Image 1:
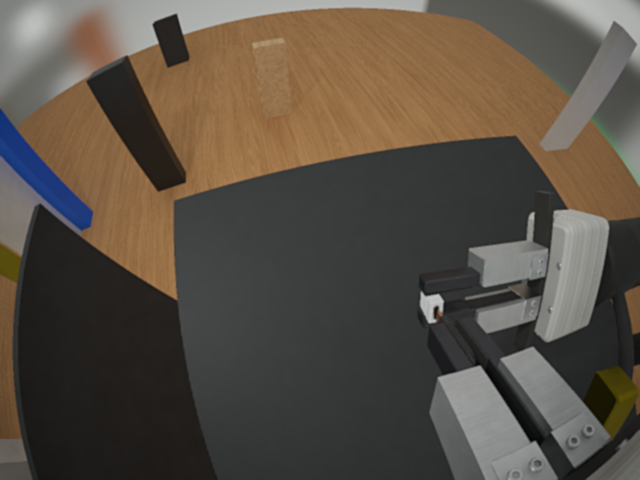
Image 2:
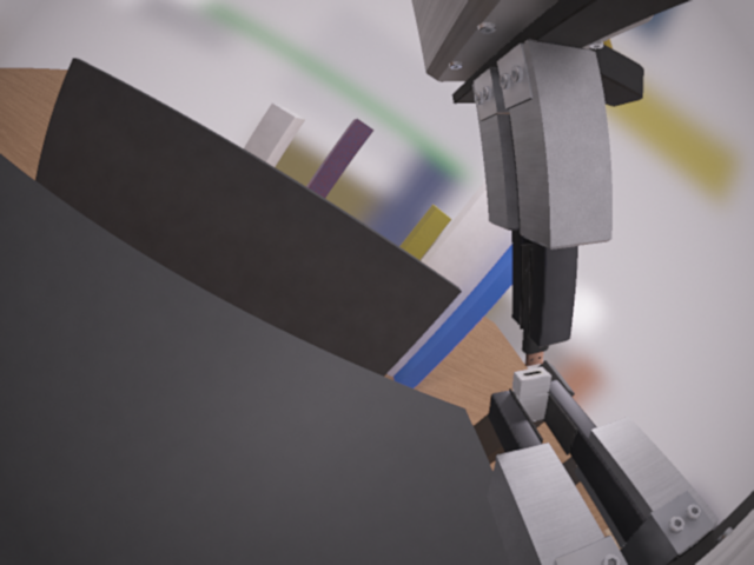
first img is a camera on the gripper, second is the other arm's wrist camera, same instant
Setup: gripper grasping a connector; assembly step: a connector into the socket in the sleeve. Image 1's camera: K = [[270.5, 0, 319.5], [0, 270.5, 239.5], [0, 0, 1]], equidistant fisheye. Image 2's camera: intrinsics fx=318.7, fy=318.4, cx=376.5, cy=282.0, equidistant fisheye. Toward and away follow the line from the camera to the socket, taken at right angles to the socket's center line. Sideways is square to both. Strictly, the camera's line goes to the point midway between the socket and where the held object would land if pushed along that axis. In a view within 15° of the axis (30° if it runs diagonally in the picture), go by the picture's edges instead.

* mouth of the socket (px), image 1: [436, 312]
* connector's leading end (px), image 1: [438, 316]
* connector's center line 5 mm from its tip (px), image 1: [441, 321]
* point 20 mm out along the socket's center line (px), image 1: [446, 331]
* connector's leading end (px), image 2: [533, 363]
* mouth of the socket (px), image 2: [532, 373]
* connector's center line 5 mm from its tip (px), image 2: [534, 353]
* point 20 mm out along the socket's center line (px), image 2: [537, 328]
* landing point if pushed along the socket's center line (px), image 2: [532, 373]
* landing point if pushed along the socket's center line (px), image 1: [436, 312]
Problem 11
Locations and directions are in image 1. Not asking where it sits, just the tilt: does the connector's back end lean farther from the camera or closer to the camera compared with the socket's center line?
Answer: farther
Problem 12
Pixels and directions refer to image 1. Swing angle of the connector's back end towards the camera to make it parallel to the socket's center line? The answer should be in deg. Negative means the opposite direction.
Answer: +6
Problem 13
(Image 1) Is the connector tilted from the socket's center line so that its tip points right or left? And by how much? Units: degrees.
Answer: 4° left
